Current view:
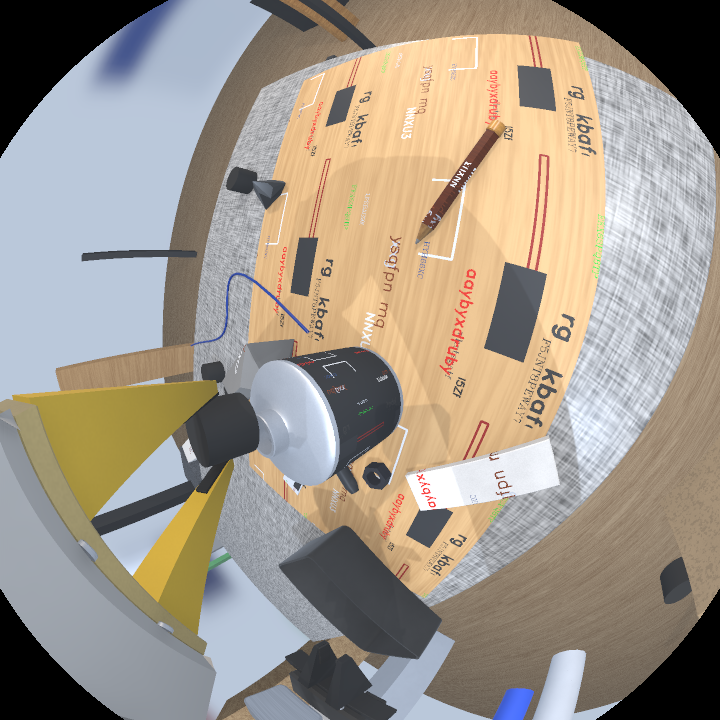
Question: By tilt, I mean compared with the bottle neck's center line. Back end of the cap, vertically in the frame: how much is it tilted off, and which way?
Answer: 3°, up

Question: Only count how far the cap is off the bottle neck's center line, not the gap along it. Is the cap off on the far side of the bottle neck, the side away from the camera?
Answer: No

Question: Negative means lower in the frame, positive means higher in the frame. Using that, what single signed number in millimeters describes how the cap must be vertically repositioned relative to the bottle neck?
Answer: -9.8 mm

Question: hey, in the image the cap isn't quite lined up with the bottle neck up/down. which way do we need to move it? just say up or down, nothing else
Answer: down

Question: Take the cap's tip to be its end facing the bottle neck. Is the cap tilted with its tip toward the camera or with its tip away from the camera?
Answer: It's tilted 2° with its tip away from the camera.

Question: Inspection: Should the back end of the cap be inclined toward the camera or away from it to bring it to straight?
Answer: The back end should be inclined 2° away from the camera.

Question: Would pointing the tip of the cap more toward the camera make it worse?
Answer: No
